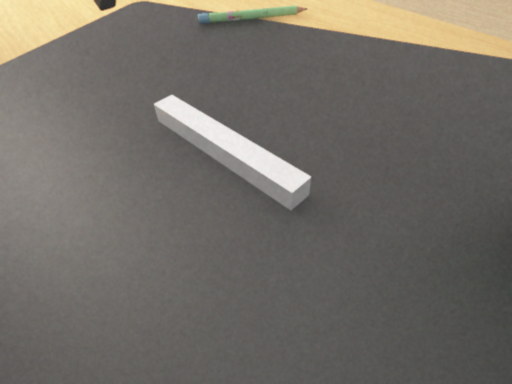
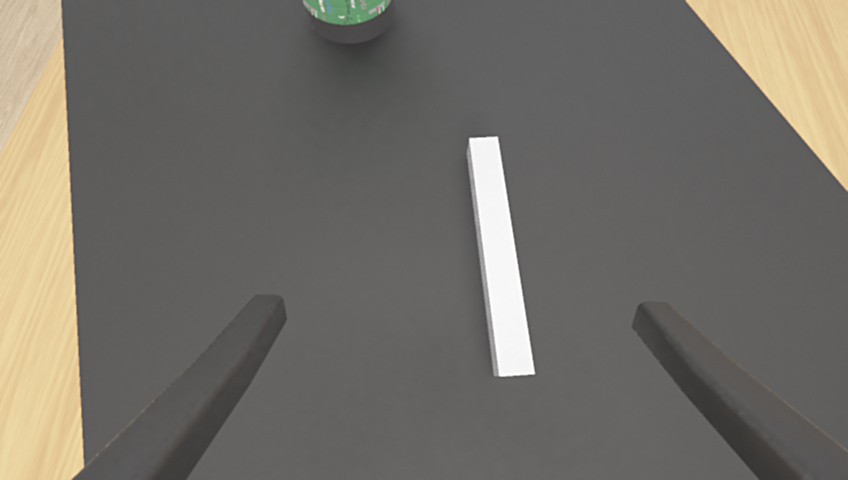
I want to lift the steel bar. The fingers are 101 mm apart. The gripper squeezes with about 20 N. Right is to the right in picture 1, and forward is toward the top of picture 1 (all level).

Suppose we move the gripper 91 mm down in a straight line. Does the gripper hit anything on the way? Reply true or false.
true
